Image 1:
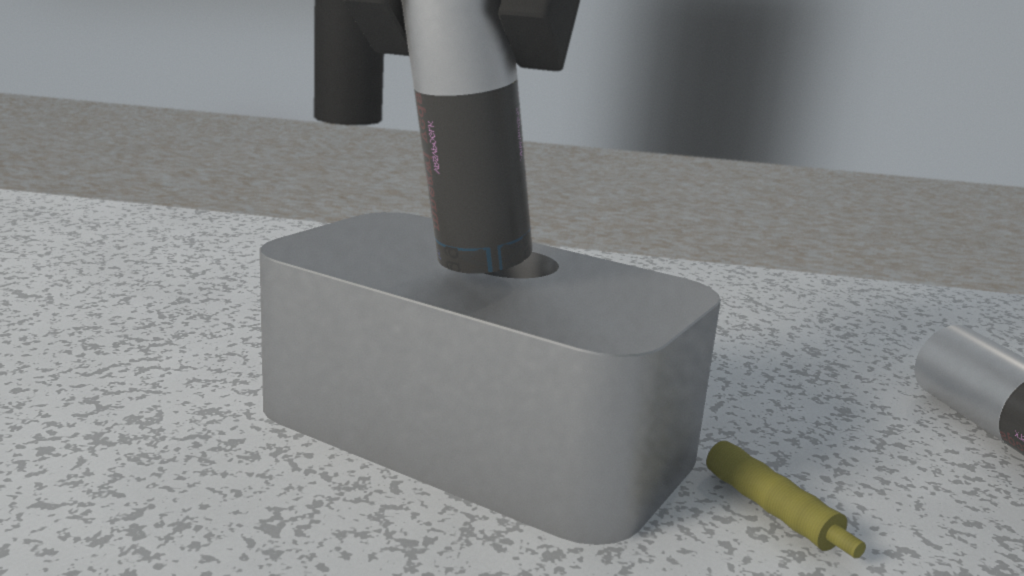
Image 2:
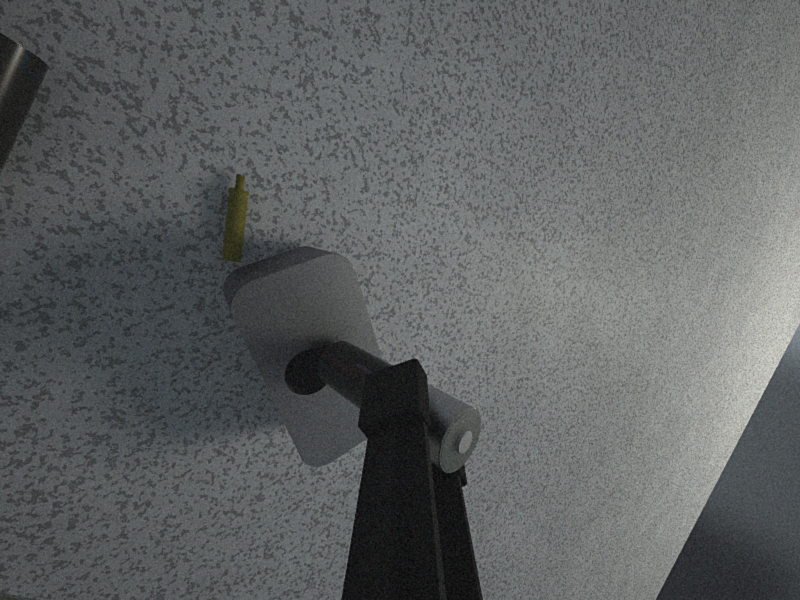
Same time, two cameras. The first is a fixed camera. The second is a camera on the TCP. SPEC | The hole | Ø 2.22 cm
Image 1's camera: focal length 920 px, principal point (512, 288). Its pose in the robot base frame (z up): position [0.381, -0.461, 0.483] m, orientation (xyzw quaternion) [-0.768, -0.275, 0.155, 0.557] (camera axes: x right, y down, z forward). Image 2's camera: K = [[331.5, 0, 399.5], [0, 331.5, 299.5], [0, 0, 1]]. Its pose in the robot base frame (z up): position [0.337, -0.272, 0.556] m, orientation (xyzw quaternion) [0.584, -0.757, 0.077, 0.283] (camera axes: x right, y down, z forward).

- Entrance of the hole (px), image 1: (511, 262)
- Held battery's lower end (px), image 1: (485, 254)
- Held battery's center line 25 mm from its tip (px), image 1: (472, 144)
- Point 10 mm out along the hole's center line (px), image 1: (514, 221)
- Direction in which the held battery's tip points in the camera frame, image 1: [0.09, 0.89, 0.44]
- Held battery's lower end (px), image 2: (338, 362)
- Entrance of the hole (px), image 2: (309, 372)
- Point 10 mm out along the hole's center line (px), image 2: (316, 381)
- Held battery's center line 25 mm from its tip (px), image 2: (371, 384)
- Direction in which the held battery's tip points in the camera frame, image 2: [-0.68, -0.21, 0.71]
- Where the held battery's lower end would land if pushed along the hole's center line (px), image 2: (334, 358)
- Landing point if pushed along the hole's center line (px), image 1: (483, 275)

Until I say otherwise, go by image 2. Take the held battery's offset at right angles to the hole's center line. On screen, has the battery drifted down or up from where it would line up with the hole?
Up

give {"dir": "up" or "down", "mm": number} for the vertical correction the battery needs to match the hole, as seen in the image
{"dir": "down", "mm": 3.8}

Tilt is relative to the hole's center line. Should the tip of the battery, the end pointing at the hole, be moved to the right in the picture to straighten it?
Yes

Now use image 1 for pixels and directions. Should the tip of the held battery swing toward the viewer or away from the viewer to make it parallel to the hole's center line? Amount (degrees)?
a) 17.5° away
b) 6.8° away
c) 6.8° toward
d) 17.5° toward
c

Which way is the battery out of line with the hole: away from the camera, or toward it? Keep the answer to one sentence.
It is out of line toward the camera.

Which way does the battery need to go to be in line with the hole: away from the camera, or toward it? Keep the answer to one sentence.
It needs to go away from the camera.
